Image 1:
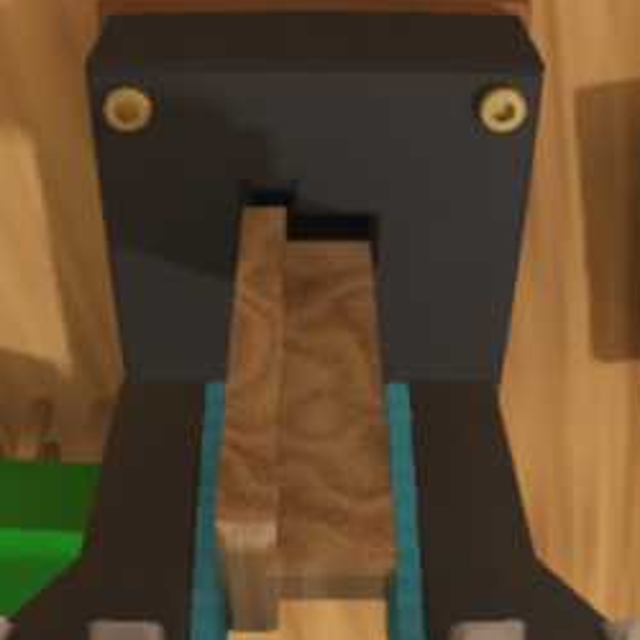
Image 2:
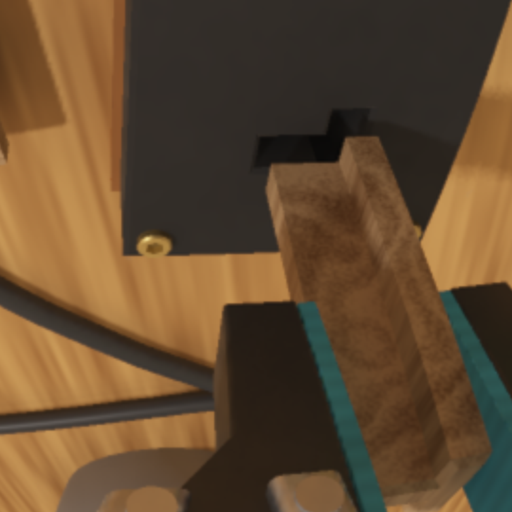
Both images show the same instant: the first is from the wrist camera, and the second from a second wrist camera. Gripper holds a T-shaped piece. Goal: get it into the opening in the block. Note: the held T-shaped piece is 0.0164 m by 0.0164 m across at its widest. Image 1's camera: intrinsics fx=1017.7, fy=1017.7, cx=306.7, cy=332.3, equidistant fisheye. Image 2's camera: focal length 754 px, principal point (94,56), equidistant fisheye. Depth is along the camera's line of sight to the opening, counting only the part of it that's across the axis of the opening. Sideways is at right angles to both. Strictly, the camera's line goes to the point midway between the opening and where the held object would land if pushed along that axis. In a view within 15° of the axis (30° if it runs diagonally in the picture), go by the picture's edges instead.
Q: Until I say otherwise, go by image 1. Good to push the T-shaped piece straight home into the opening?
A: Yes. It's lined up and straight, so push it straight in.
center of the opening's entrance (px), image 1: (308,239)
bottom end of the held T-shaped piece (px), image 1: (307,255)
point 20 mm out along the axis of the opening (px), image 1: (309,328)
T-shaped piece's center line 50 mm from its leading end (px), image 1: (307,543)
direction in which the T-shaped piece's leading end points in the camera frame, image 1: [0.00, -0.62, 0.79]
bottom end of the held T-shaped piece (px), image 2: (316,171)
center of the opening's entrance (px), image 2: (310,154)
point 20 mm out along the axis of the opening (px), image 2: (338,247)
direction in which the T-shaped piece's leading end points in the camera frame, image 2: [0.00, -0.58, 0.81]
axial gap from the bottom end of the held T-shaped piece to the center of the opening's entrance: 4.1 mm
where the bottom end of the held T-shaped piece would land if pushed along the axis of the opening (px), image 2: (311,154)
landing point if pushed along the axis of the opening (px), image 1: (307,239)
